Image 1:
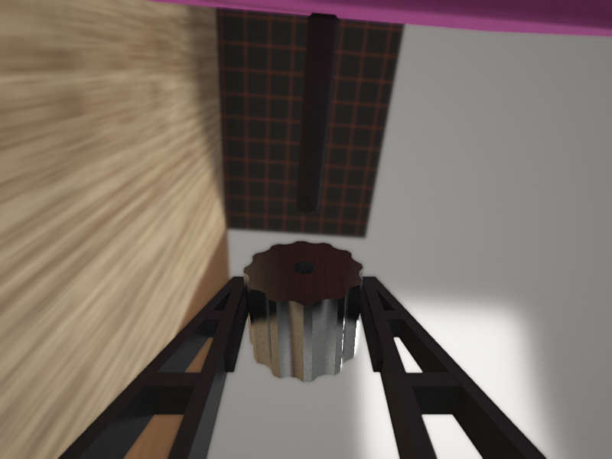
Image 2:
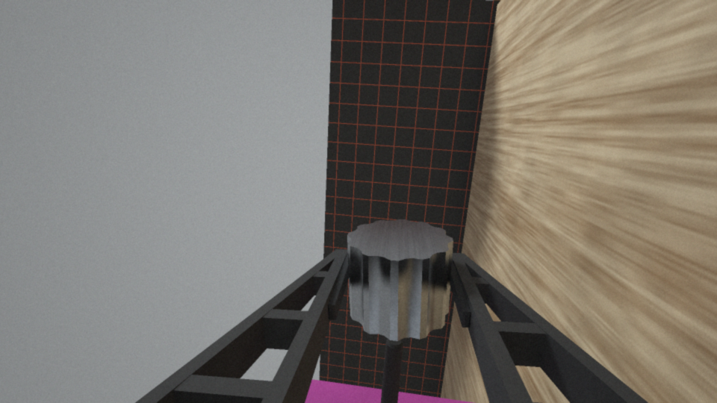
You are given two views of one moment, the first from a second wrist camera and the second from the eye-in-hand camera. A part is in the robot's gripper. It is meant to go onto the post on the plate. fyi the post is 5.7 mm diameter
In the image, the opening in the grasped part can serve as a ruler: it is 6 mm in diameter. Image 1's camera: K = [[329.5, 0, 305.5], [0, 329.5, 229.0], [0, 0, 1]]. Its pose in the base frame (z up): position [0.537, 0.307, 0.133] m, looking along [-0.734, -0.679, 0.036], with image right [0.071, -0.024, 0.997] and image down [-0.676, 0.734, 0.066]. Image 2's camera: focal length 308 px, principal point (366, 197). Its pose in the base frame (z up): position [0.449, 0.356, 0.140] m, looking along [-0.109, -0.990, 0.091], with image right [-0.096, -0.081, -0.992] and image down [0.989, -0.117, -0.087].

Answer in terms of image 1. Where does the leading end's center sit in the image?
(303, 267)
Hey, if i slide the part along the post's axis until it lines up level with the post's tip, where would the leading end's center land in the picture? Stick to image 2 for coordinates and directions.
(393, 348)
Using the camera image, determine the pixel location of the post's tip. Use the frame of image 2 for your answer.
(394, 341)
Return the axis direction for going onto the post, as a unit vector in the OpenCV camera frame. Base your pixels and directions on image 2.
[-0.07, 0.99, 0.15]
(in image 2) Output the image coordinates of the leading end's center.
(397, 306)
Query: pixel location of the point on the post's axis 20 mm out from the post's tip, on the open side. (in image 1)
(301, 274)
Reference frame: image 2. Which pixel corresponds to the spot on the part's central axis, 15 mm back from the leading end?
(398, 261)
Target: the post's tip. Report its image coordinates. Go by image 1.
(307, 209)
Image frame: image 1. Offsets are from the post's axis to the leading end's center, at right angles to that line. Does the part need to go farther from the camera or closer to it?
Farther from the camera, by 4.1 mm.
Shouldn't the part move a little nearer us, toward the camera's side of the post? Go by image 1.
No
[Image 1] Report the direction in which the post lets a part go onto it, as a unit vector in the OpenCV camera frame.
[0.07, -0.85, -0.53]
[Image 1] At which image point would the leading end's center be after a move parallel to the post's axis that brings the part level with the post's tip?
(308, 218)
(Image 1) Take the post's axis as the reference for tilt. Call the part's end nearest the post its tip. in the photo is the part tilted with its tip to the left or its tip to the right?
left
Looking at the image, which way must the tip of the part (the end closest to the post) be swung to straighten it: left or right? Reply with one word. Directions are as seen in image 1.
right
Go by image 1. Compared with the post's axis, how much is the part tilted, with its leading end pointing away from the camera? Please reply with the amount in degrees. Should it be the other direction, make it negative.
+7
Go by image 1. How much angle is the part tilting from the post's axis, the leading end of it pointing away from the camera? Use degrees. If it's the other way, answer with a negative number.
+7
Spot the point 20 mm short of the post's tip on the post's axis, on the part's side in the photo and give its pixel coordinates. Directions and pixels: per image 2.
(400, 282)
